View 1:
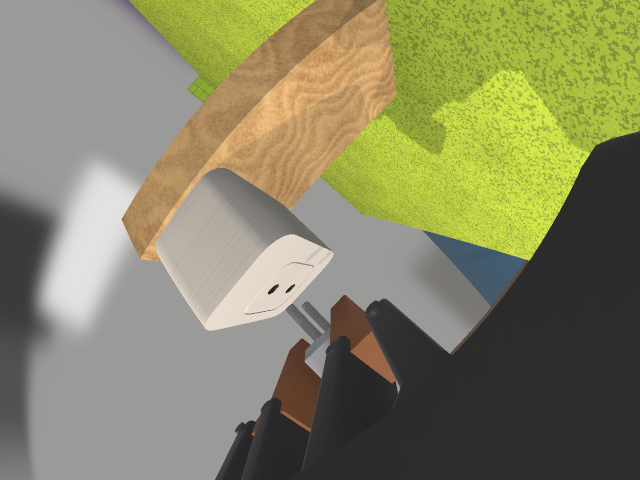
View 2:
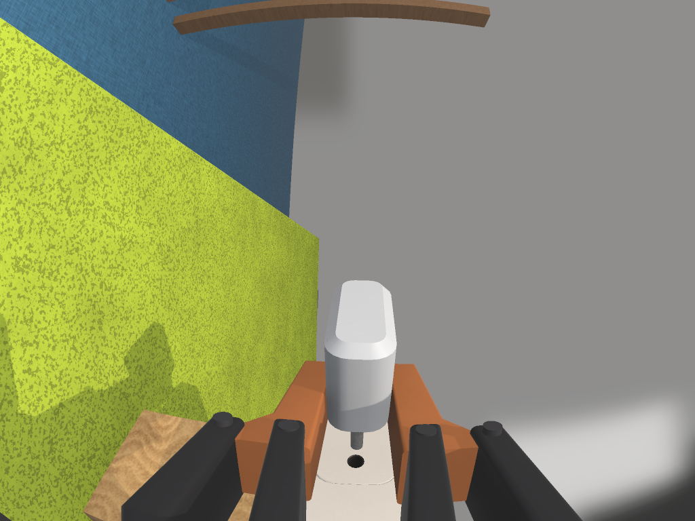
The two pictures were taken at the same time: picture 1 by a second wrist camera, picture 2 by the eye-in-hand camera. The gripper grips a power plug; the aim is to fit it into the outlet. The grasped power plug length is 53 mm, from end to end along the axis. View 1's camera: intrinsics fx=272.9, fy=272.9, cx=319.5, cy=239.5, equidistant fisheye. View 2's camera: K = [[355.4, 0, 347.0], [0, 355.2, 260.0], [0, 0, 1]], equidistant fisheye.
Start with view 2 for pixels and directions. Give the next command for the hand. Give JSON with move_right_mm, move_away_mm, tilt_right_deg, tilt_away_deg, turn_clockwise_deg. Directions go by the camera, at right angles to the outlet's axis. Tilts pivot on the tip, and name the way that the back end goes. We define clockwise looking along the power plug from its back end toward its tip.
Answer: {"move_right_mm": -0.1, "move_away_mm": 0.3, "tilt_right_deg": 0, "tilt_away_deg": 0, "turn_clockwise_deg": 0}
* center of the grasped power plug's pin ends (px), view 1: (297, 305)
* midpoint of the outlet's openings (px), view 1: (282, 289)
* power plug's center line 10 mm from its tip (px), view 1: (312, 321)
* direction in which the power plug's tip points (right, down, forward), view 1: [-0.69, -0.65, 0.31]
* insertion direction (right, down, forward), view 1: [-0.69, -0.65, 0.31]
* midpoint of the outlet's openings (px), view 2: (356, 442)
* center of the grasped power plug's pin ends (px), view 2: (357, 426)
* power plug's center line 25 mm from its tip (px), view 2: (359, 378)
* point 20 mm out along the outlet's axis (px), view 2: (357, 409)
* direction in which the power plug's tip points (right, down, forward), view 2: [-0.01, 0.92, 0.39]
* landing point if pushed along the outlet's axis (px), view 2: (356, 442)
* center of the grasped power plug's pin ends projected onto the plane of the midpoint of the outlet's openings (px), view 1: (282, 289)
